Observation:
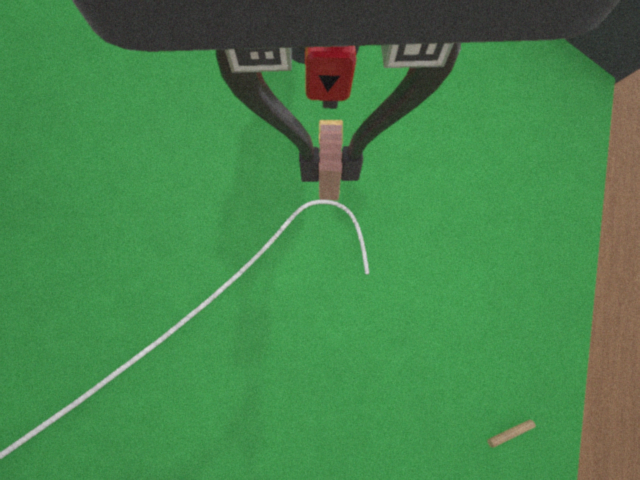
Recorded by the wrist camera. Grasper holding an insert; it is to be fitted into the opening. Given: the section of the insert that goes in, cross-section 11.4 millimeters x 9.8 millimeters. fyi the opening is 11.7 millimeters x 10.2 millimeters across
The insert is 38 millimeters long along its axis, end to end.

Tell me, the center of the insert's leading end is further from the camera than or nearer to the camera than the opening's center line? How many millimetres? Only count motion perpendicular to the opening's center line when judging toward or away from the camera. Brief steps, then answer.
Tip at (330, 125), opening at (328, 81)
Gap along the axis ≈ 19.2 mm
Pushed straight in, it lands at (329, 99)
Its miss has a component of 17.7 px further from the camera
Scale that way ≈ 1.67 px/mm
Offset = 17.7 / 1.67 = 10.6 mm
So: 10.6 mm further
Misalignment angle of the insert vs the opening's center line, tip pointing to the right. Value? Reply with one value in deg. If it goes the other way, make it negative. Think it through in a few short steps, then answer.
Tip at (330, 125)
30 mm back along its center line: (329, 172)
If it were straight, that would be at (333, 172)
The difference has a component of 3.9 px to the left
At about 2.13 px/mm, that's 3.9 / 2.13 = 1.8 mm
Its rear end leans asin(1.8 / 30) = 3° that way, so its tip points to the right
So: 3
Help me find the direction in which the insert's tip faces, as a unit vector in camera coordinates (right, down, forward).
[0.04, -0.90, 0.43]
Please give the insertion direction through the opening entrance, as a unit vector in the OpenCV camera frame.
[-0.02, -0.90, 0.43]
